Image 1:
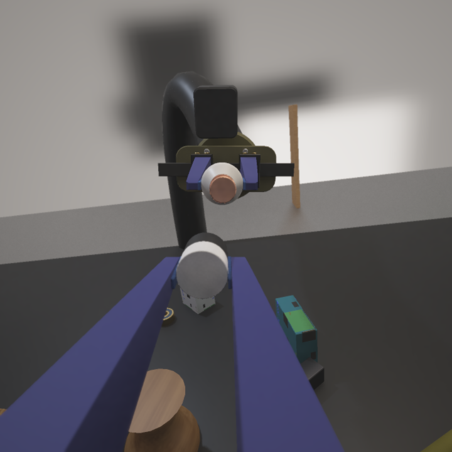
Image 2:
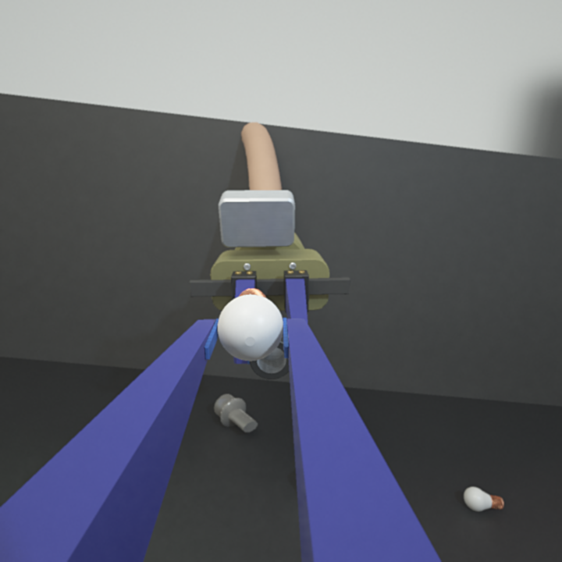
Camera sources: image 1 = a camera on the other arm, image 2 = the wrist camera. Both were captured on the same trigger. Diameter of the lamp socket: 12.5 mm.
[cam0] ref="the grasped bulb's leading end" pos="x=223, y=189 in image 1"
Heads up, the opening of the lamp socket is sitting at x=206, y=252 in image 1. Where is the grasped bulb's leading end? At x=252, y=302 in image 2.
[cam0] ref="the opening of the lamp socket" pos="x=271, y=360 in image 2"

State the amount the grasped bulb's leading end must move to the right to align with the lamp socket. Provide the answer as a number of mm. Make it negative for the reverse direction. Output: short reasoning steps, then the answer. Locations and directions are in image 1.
Leading end at x=223, y=189, lamp socket at x=206, y=252
Gap along the axis ≈ 3.3 mm
Pushed straight in, it lands at x=222, y=190
Its miss has a component of 17.2 px to the right
Scale that way ≈ 2.32 px/mm
Offset = 17.2 / 2.32 = 7.4 mm
So: -7.4
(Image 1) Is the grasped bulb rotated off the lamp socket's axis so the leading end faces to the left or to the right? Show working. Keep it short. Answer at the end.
Leading end at x=223, y=189
30 mm back along its center line: x=222, y=183
If it were straight, that would be at x=223, y=182
The difference has a component of 1.5 px to the left
At about 1.89 px/mm, that's 1.5 / 1.89 = 0.8 mm
Its rear end leans asin(0.8 / 30) = 2° that way, so its leading end points to the right
So: right
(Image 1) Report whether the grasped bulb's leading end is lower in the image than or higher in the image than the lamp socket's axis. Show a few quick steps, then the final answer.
Leading end at x=223, y=189, lamp socket at x=206, y=252
Gap along the axis ≈ 3.3 mm
Pushed straight in, it lands at x=222, y=190
Its miss has a component of 61.9 px toward the top of the picture
Scale that way ≈ 2.26 px/mm
Offset = 61.9 / 2.26 = 27.4 mm
So: higher
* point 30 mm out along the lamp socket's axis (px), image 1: x=209, y=234
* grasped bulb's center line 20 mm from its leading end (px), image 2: x=251, y=321
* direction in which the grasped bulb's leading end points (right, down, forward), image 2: [-0.06, -0.27, 0.96]
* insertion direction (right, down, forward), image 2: [-0.03, -0.26, 0.96]
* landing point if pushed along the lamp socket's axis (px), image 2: x=252, y=299
